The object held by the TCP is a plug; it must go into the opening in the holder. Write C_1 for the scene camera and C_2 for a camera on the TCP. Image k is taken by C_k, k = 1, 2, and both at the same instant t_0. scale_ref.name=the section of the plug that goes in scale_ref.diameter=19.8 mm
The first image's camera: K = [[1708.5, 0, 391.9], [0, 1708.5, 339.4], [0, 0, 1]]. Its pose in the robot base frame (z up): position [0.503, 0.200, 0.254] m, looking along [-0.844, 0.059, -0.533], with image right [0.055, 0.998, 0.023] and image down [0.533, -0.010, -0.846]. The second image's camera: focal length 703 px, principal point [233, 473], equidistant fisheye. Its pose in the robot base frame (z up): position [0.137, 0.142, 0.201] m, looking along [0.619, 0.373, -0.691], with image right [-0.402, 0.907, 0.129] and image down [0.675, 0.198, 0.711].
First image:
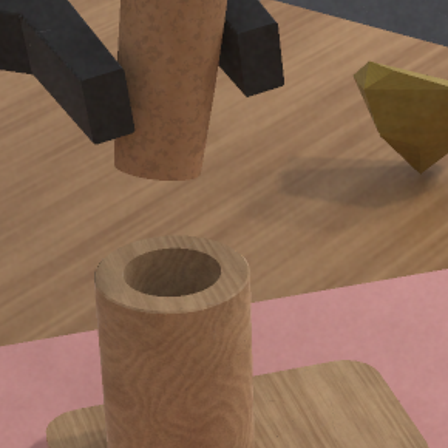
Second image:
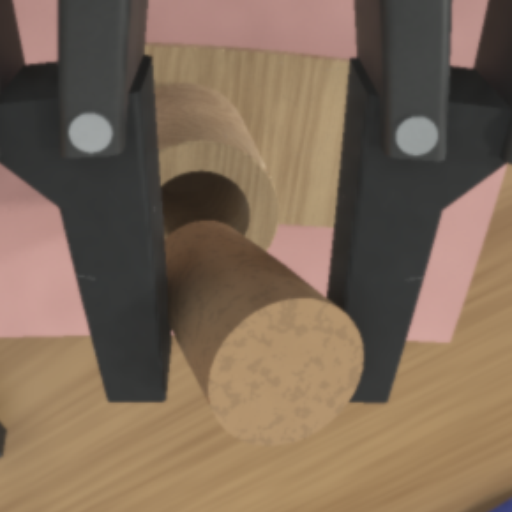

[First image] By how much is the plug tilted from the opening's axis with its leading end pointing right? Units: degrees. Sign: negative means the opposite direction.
-8
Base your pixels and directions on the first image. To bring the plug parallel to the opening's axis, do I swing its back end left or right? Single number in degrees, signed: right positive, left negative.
-8
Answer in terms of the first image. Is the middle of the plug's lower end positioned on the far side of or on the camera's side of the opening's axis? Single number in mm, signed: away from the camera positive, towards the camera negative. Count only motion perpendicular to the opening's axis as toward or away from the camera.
0.9
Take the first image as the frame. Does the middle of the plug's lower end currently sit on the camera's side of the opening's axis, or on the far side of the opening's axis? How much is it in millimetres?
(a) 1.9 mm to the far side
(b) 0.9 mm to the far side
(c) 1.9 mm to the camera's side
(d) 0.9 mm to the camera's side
b
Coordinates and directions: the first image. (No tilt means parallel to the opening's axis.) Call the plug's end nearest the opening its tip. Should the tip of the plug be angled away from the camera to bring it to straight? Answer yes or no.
yes
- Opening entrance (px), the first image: [172, 271]
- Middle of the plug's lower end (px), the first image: [157, 168]
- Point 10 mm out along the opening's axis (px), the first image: [170, 230]
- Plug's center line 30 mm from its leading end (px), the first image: [171, 22]
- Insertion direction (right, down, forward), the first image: [-0.02, 0.85, 0.53]
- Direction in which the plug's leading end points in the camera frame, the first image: [-0.14, 0.93, 0.34]
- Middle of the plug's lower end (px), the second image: [202, 270]
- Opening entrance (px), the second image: [198, 218]
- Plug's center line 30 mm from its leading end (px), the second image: [266, 348]
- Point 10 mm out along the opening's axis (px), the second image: [203, 240]
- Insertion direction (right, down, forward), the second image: [-0.13, -0.71, 0.69]
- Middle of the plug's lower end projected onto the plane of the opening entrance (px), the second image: [190, 212]
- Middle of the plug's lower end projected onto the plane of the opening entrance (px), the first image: [163, 270]
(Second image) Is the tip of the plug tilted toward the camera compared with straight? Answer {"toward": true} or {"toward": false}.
{"toward": false}
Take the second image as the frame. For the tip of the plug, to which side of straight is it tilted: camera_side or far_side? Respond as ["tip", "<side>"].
["tip", "far_side"]
